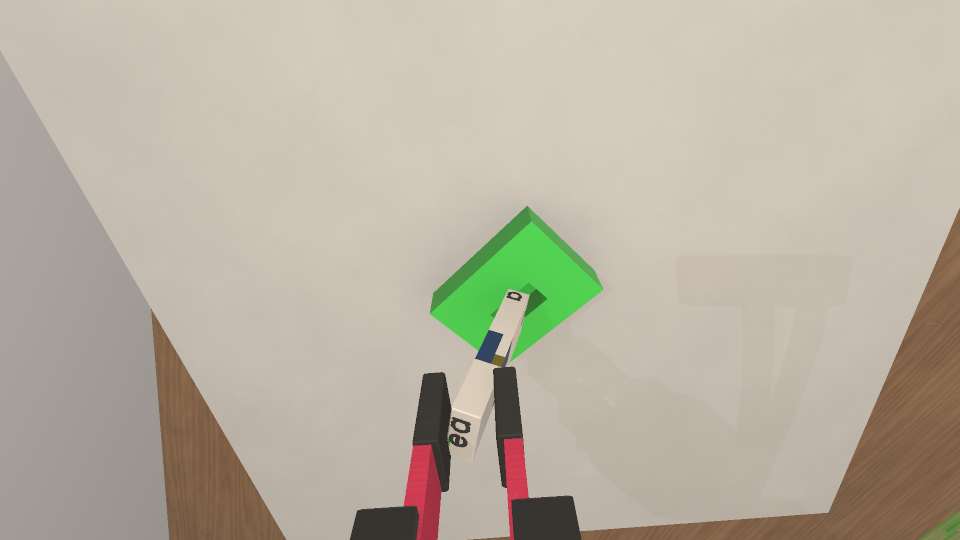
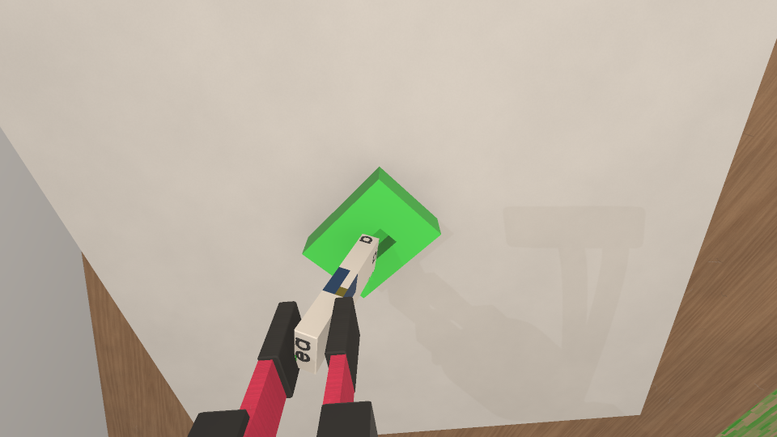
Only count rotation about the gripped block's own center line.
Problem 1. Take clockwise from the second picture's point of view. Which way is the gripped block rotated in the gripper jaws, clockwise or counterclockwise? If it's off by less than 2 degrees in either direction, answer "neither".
Clockwise
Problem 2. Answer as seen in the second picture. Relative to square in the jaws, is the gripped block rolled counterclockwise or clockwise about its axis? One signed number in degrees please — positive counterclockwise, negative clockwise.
-14
